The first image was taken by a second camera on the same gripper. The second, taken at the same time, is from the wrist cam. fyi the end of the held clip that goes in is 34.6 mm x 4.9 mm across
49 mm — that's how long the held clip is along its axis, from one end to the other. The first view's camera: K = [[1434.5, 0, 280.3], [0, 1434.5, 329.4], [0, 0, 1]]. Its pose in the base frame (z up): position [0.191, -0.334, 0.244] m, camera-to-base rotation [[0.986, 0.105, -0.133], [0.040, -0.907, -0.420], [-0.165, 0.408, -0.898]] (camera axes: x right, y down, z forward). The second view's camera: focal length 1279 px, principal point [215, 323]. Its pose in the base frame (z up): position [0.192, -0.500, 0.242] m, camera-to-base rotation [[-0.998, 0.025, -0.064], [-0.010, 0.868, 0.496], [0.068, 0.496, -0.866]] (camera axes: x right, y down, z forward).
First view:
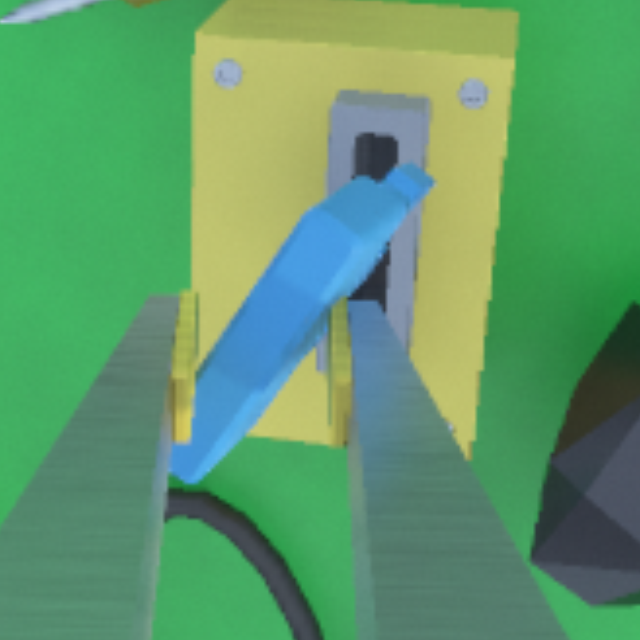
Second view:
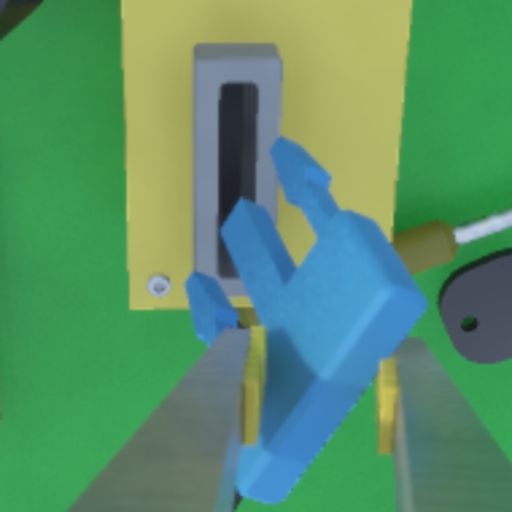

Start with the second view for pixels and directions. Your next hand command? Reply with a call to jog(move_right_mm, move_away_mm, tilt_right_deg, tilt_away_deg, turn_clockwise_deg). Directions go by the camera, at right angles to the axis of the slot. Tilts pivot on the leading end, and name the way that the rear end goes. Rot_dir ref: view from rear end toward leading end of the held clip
jog(0.3, -2.3, -8, -8, -30)

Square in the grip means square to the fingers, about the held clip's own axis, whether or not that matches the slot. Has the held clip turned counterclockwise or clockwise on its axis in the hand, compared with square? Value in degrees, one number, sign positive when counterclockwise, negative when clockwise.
-32
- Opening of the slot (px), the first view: [368, 248]
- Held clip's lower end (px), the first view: [362, 254]
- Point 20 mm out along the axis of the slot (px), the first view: [353, 300]
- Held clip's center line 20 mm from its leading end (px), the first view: [322, 289]
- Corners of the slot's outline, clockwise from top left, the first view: [355, 131], [399, 135], [381, 358], [340, 354]
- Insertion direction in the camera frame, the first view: [0.16, -0.41, 0.90]
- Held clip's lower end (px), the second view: [241, 217]
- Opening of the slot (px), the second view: [237, 184]
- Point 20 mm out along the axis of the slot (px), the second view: [247, 236]
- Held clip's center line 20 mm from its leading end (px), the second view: [274, 284]
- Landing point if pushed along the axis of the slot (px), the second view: [237, 197]
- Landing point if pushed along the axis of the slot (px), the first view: [368, 234]
